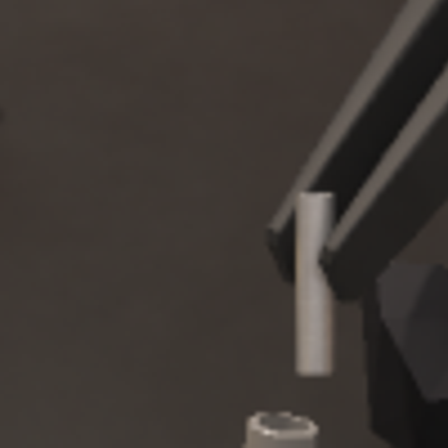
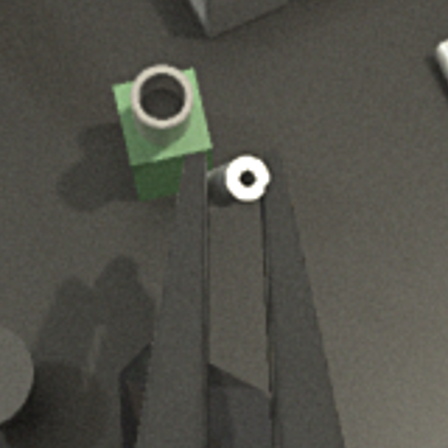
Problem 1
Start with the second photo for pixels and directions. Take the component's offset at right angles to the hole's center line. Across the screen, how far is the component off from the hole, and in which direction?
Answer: 7.9 mm to the right
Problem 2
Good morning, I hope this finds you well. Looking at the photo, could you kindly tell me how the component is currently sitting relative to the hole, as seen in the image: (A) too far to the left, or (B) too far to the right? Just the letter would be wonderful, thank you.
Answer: B
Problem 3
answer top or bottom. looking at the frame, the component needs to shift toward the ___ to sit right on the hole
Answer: top
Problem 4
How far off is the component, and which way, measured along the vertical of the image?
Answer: 17.9 mm toward the bottom
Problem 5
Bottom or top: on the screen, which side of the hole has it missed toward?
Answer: bottom
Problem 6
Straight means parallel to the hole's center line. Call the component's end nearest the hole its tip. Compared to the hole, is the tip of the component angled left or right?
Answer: Left.
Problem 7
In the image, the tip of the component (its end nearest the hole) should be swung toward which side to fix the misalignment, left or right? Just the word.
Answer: right
